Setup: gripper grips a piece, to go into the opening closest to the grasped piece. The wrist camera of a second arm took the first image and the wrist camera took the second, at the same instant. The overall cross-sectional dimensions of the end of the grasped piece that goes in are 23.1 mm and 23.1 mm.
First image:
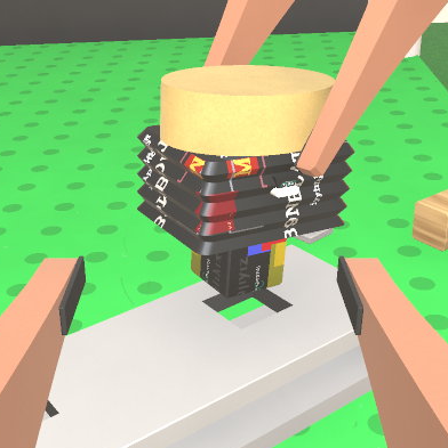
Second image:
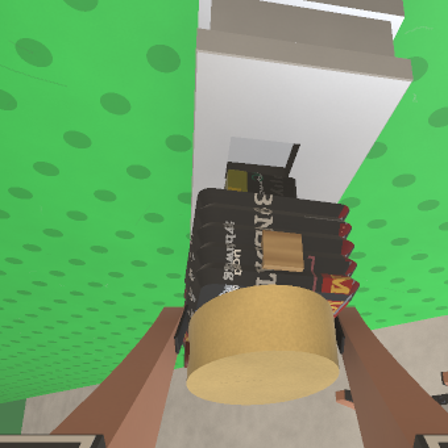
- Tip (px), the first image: (235, 278)
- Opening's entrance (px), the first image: (247, 303)
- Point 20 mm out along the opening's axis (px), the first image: (245, 254)
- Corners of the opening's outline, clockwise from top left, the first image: (201, 301), (252, 279), (293, 305), (241, 329)
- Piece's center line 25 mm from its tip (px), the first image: (240, 212)
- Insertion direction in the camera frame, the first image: [0.05, 0.87, 0.50]
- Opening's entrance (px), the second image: (260, 162)
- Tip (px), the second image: (254, 194)
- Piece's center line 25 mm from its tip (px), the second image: (256, 254)
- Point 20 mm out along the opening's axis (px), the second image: (260, 211)
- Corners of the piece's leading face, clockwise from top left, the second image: (229, 169), (293, 177), (276, 216), (219, 209)
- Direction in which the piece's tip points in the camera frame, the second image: [-0.03, -0.91, 0.41]
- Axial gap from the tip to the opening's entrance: 11.1 mm
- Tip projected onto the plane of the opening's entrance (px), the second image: (254, 168)
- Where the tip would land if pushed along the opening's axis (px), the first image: (236, 305)
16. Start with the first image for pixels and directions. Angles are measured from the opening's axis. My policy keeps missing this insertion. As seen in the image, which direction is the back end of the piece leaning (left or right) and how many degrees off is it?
Right, 6 degrees
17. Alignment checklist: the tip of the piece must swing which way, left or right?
right
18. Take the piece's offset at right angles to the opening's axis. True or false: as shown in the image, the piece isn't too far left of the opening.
False
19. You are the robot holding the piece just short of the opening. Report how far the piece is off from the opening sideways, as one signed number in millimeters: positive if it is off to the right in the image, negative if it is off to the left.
-3.7 mm
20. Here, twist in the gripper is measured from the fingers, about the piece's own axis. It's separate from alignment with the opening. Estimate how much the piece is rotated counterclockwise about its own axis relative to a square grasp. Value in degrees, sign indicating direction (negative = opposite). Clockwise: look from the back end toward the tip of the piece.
-13
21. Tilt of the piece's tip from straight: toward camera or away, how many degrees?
Toward, 3°
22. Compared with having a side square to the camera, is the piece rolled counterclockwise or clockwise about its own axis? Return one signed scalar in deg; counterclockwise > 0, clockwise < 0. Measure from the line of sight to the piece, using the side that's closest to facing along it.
+36
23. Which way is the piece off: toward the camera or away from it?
Toward the camera, 1.0 mm.
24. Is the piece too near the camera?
Yes
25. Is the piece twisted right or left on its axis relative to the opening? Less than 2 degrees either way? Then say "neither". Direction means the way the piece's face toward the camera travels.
Left
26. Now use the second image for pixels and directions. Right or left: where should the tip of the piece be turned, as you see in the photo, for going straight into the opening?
right
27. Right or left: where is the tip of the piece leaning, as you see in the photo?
left
